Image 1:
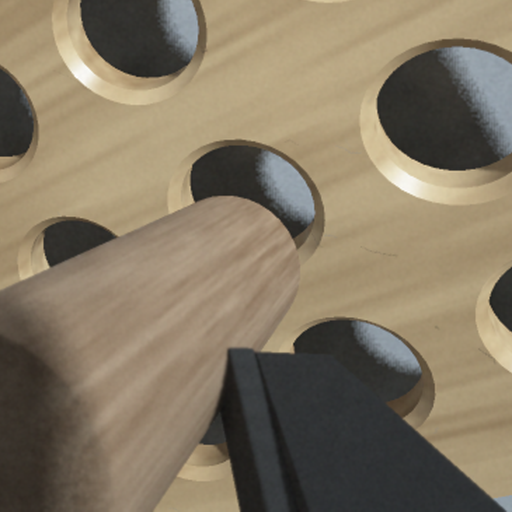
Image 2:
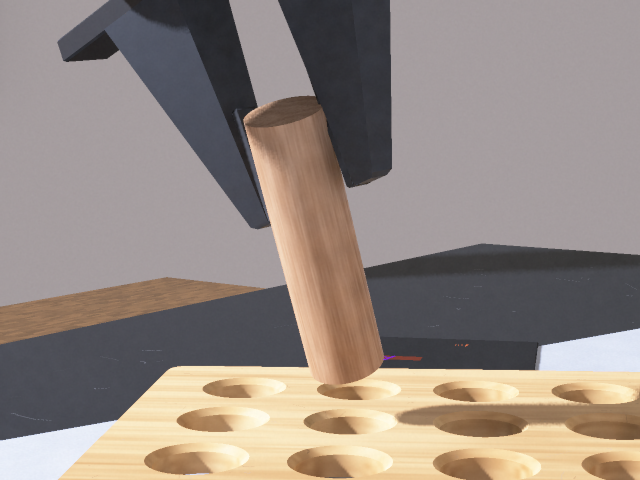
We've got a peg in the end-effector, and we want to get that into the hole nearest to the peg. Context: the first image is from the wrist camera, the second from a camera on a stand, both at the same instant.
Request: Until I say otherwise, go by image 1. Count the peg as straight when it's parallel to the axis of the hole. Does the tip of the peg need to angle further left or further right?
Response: Further left
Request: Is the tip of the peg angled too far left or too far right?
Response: Too far right
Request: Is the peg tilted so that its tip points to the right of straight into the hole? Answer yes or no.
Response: yes
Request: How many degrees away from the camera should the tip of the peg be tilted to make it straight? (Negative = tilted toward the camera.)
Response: -20°
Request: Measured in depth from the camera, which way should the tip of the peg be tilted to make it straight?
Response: Toward the camera
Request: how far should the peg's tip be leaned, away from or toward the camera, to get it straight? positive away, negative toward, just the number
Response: -20°
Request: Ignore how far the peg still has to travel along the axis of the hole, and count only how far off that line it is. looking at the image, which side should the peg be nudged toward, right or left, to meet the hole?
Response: left
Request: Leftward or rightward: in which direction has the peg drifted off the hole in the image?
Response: Rightward
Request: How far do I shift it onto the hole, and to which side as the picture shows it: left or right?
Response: 0.9 mm to the left
